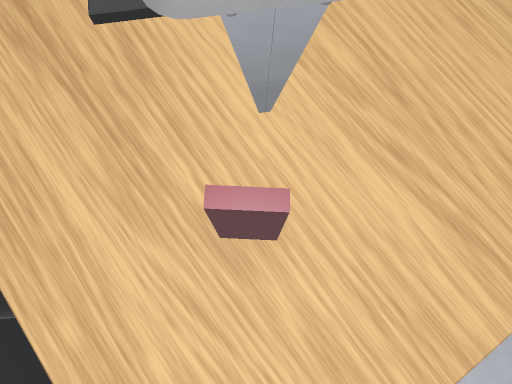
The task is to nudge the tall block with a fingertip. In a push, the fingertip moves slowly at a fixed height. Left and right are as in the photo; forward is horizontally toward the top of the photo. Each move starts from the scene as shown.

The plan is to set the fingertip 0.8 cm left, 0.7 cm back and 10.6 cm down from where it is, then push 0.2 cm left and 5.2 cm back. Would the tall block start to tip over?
Yes.

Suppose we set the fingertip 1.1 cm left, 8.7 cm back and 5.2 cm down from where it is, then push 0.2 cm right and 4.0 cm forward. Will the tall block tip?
Yes.
